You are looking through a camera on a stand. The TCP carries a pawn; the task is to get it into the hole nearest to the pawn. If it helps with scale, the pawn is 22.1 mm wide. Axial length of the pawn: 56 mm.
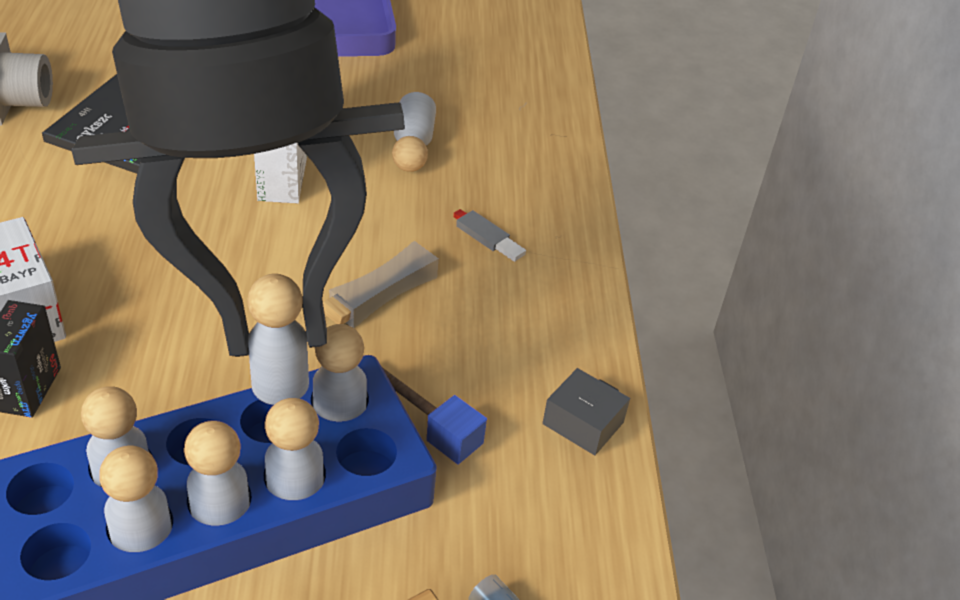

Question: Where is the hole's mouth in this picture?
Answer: (270, 419)

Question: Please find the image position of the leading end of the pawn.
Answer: (280, 384)

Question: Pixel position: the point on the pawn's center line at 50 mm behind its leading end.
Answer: (274, 292)

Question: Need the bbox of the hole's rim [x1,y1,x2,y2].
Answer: [240, 397, 300, 443]

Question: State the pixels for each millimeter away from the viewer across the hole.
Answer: 1.9

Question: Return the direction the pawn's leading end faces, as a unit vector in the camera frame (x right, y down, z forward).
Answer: [-0.08, 0.72, 0.69]

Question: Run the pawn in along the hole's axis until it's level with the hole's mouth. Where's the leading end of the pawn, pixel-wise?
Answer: (283, 427)

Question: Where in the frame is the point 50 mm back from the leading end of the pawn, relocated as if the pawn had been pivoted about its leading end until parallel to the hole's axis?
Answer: (274, 292)

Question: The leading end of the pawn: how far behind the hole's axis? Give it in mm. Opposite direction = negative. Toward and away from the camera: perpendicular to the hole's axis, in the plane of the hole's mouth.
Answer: -4.9

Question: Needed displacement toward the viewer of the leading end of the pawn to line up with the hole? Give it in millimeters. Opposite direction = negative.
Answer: -4.9

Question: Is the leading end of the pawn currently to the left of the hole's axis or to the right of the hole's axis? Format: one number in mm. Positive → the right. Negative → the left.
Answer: 4.9

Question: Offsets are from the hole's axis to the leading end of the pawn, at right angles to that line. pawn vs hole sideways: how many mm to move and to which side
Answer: 4.9 mm, left

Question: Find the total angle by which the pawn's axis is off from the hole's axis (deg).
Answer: 0 deg
